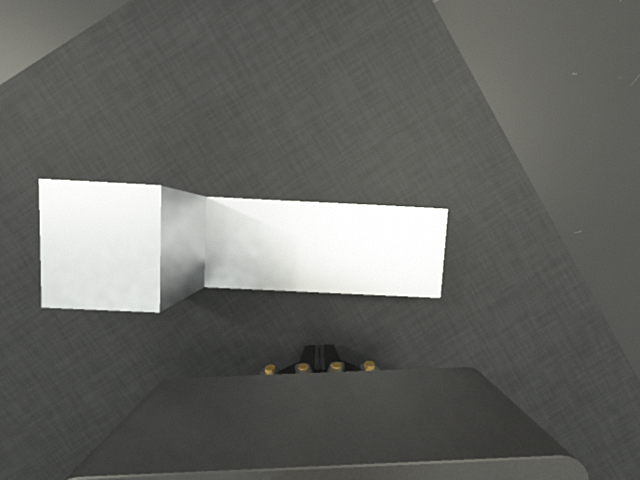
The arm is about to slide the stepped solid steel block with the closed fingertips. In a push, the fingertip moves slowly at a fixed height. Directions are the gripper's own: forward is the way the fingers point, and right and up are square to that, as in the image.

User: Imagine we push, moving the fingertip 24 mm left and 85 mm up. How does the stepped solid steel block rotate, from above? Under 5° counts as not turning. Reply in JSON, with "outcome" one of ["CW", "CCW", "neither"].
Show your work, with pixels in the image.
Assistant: The push goes from (319, 359) to (270, 207).
In the image, it goes mostly up.
The center of mass is at (238, 244). Projected to the push's height, it's at (246, 242).
The push's line passes right of the center of mass.
Pushing up, right of the center of mass, turns it counterclockwise.
Answer: {"outcome": "CCW"}
